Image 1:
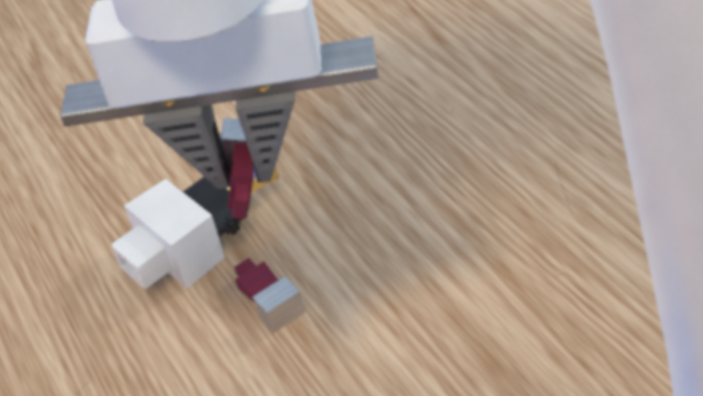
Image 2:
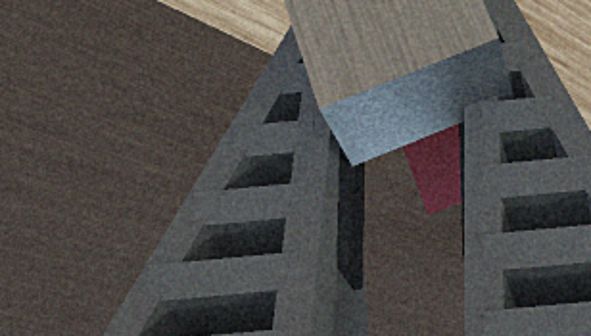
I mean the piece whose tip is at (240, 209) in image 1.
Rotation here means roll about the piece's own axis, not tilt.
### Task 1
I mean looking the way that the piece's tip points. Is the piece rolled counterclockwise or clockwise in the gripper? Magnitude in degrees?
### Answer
counterclockwise, 18.1°
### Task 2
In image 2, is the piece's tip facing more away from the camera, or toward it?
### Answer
away
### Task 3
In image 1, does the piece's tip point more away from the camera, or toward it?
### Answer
toward
